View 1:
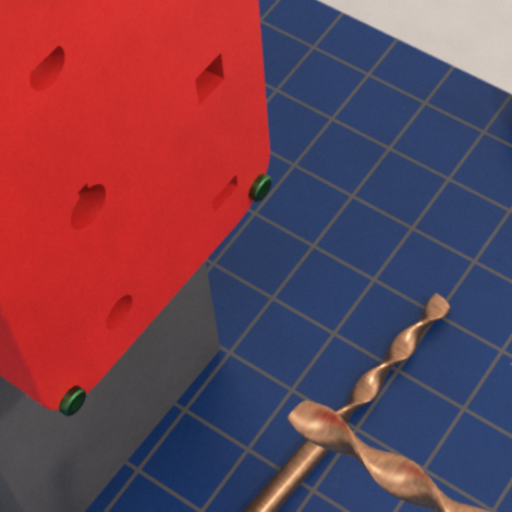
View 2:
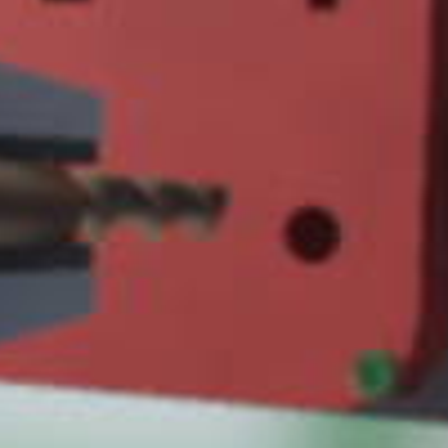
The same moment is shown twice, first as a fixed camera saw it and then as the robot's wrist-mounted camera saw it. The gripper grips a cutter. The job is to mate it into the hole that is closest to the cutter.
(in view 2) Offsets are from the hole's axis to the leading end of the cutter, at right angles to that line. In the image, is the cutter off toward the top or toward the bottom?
Top
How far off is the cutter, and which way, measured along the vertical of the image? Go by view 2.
2 mm toward the top
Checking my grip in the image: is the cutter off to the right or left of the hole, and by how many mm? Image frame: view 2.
Left, 2 mm
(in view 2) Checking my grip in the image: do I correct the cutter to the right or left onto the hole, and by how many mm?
Right, 2 mm
